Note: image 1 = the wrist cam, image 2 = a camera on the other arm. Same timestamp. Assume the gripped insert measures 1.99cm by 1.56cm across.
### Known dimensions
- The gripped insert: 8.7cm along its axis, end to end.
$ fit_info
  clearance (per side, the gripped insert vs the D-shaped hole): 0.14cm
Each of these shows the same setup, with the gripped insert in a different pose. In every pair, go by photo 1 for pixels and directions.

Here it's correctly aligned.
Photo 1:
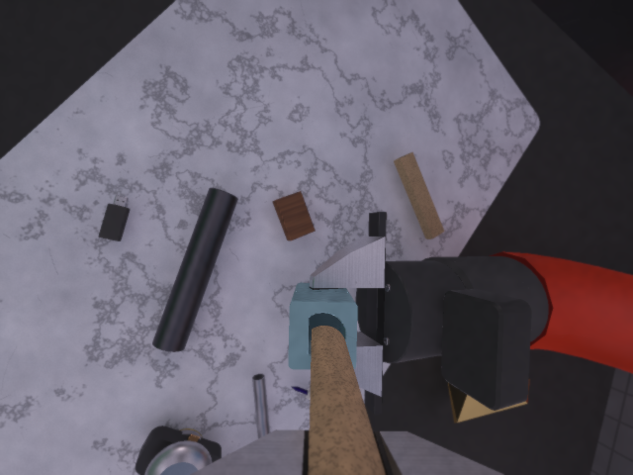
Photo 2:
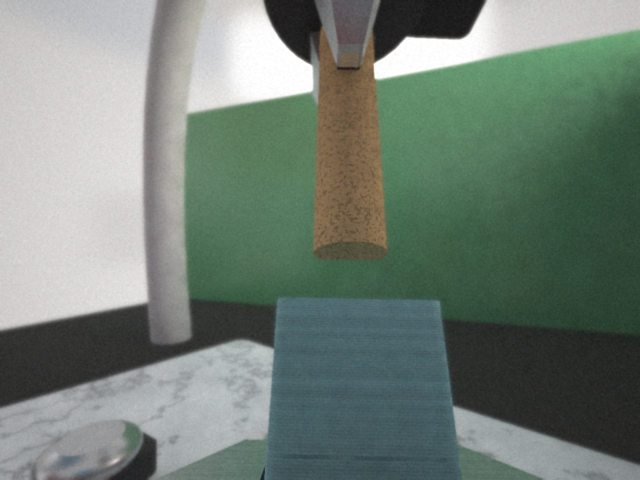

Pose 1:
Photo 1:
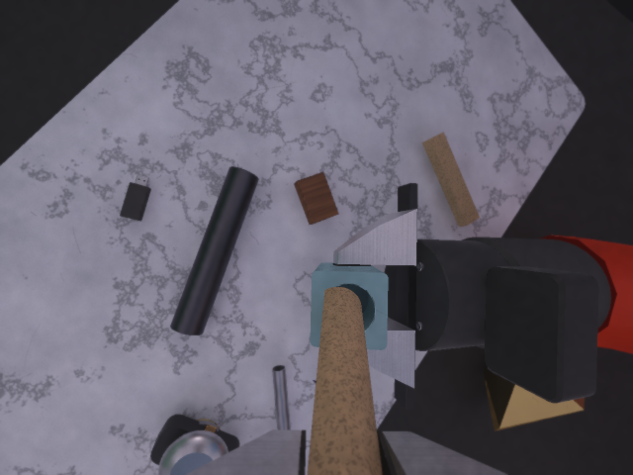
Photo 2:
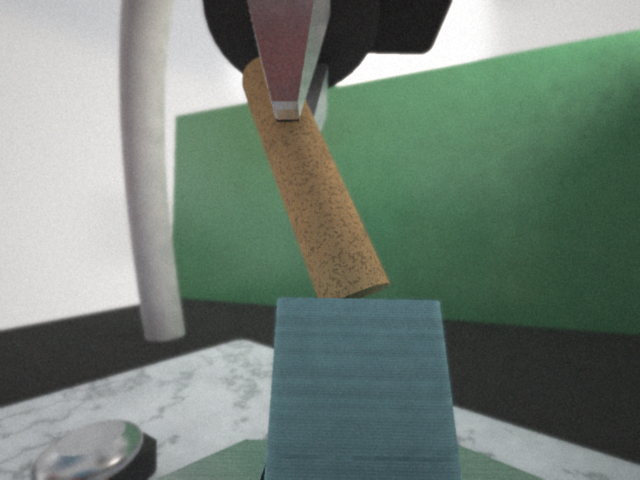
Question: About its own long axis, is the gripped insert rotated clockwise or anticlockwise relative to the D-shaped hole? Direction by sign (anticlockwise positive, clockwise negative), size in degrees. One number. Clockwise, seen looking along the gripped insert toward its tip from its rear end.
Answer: 0
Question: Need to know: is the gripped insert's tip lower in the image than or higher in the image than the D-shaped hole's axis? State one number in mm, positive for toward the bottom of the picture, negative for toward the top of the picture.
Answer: -2.1
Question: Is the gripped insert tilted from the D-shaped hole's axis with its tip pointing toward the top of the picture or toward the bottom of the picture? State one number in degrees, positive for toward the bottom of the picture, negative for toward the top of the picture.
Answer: -21

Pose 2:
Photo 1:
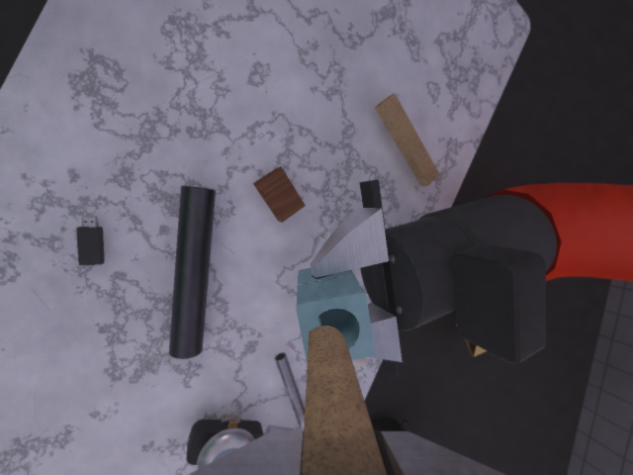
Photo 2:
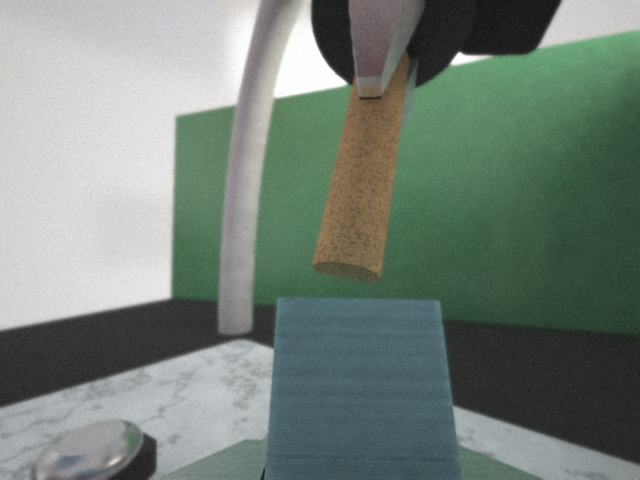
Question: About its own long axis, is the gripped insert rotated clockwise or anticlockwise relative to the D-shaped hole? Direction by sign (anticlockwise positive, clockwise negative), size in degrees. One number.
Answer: 0
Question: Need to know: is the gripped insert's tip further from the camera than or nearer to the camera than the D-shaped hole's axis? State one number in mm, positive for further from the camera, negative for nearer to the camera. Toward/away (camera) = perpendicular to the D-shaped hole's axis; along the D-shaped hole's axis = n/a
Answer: 0.7
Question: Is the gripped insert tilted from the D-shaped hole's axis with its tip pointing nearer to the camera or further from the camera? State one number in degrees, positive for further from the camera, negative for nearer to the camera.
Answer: 10

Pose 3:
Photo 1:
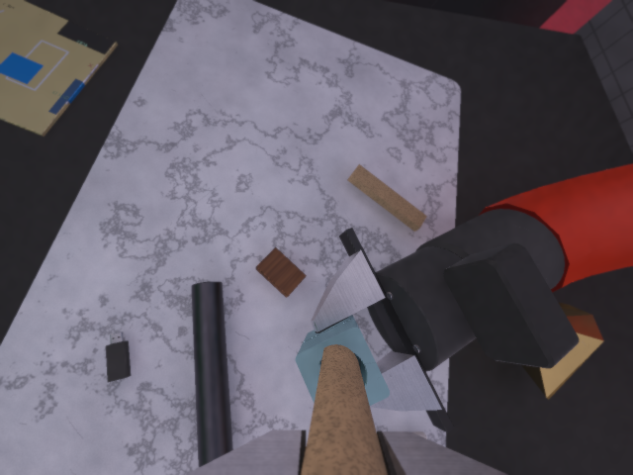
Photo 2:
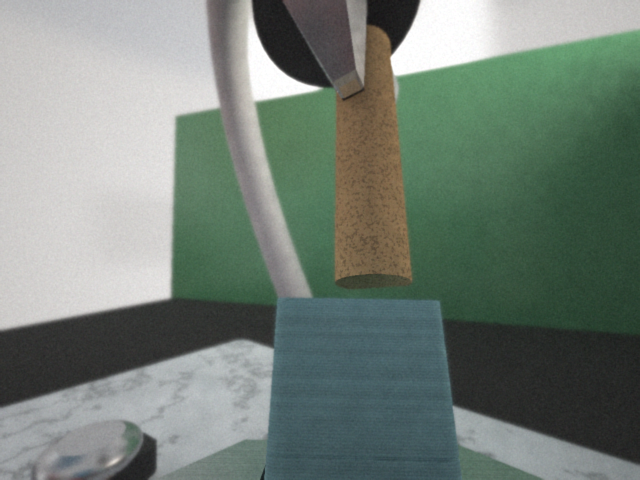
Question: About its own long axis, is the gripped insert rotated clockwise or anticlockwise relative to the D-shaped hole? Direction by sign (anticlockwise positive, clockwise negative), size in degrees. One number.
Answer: -27
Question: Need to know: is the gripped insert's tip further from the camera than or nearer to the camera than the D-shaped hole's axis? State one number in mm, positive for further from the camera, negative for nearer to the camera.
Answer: -5.4
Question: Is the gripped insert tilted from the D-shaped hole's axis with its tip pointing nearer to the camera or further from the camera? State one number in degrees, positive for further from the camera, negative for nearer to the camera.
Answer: 0

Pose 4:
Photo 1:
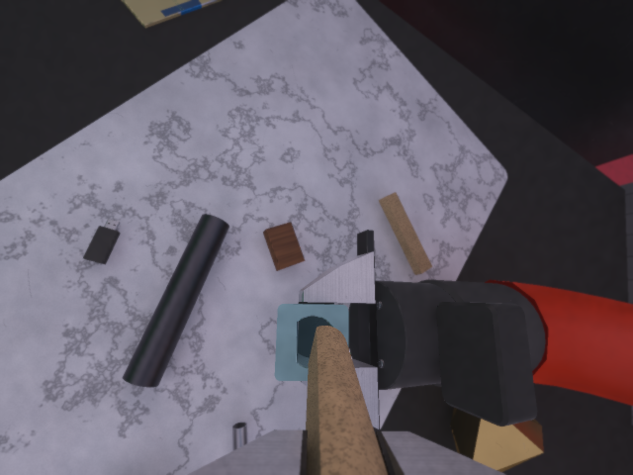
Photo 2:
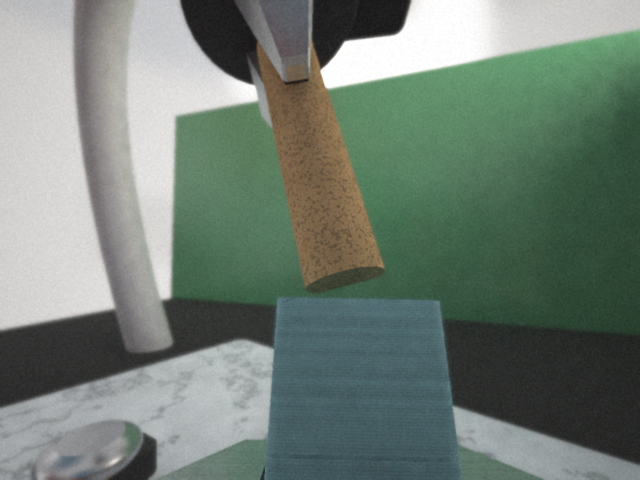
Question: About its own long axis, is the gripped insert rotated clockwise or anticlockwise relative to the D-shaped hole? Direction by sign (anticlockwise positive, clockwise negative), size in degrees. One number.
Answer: -12
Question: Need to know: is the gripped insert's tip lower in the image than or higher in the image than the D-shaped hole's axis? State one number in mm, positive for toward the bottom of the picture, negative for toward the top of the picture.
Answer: 1.9
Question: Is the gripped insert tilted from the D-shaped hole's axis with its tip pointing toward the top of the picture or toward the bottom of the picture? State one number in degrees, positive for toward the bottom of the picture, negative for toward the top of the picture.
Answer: -14

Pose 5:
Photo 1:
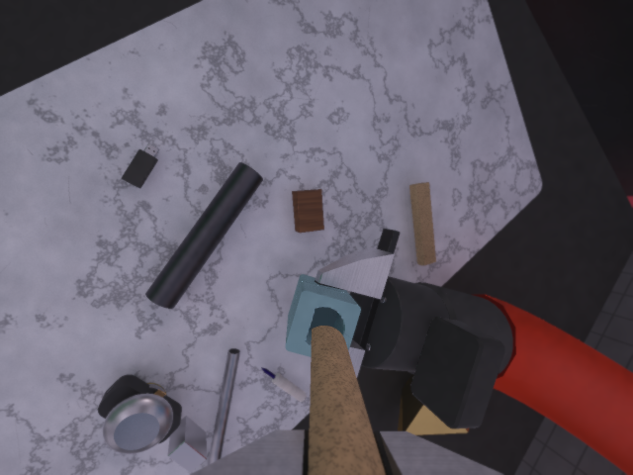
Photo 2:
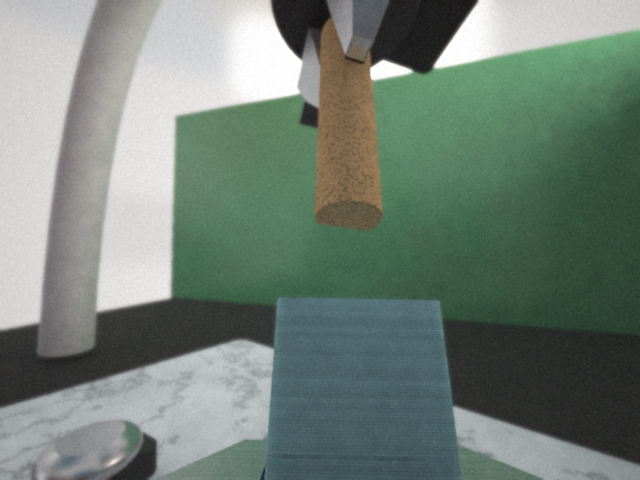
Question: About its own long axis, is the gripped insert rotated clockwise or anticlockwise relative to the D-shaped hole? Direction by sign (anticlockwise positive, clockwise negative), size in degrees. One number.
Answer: 16
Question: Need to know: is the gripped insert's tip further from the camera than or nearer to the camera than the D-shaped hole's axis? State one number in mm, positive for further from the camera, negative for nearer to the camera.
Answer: -1.3
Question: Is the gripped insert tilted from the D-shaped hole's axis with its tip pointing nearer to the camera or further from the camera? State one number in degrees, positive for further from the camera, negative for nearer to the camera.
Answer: 2
